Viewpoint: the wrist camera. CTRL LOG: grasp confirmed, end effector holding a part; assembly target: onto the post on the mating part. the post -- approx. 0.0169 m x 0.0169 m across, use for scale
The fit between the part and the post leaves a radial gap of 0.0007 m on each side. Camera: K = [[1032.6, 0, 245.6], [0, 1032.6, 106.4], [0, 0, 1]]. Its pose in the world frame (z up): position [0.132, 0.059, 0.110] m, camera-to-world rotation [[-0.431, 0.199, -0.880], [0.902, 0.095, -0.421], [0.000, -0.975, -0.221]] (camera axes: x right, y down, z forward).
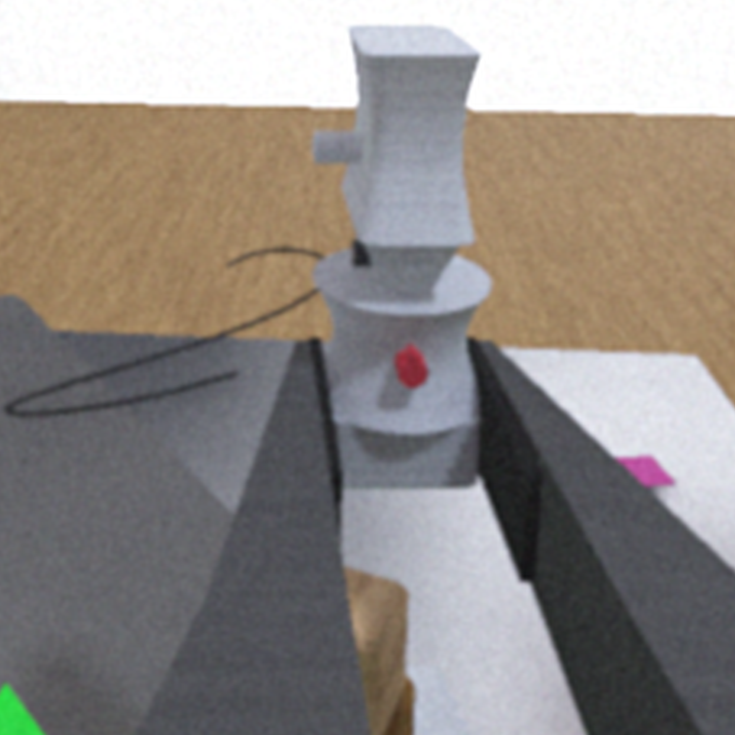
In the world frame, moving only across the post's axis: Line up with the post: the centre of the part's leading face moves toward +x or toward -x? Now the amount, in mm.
+x, 2.3 mm
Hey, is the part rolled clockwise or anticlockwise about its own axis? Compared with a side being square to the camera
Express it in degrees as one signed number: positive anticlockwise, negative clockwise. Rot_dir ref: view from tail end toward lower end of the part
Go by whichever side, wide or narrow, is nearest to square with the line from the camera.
9
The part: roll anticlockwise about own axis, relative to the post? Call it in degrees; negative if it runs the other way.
26
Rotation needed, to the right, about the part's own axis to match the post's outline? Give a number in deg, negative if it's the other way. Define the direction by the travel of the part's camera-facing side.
-26
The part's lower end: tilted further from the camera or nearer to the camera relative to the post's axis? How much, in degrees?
0°
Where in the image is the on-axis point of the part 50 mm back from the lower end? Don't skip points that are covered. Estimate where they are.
[405, 131]
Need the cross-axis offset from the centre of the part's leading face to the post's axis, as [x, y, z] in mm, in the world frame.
[2.3, -6.4, 0.0]
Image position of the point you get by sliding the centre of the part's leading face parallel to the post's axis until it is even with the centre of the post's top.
[389, 601]
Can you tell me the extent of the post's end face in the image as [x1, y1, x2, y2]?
[285, 558, 404, 642]
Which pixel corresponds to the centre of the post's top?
[346, 598]
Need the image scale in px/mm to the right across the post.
6.3
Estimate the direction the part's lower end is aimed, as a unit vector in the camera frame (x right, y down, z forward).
[0.00, 0.98, 0.22]
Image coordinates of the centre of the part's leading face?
[394, 449]
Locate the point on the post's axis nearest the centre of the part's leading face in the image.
[349, 446]
